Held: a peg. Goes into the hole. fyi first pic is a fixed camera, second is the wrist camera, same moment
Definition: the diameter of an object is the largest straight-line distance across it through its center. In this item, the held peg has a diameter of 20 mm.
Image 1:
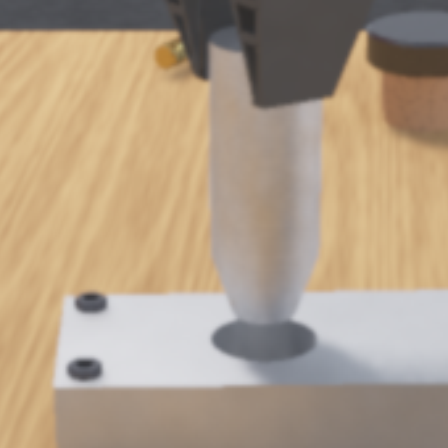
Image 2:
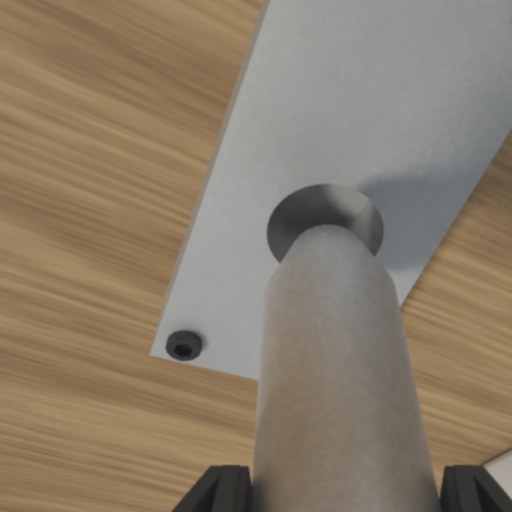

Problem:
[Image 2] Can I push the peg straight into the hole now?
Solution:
Yes. It's lined up and straight, so push it straight in.
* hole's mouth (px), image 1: (263, 338)
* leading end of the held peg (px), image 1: (264, 310)
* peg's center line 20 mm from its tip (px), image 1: (265, 211)
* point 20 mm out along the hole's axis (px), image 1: (264, 240)
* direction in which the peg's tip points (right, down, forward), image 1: [0.05, 0.90, 0.44]
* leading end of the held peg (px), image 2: (327, 254)
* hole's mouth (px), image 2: (325, 234)
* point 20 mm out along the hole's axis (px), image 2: (331, 312)
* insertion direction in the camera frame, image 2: [-0.07, -0.60, 0.80]
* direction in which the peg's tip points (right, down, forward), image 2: [-0.07, -0.60, 0.80]
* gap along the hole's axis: 5.7 mm
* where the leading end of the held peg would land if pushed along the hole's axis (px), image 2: (325, 234)
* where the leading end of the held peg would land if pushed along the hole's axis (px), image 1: (263, 338)
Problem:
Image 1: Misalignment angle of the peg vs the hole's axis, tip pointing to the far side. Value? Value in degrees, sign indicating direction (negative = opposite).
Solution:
0
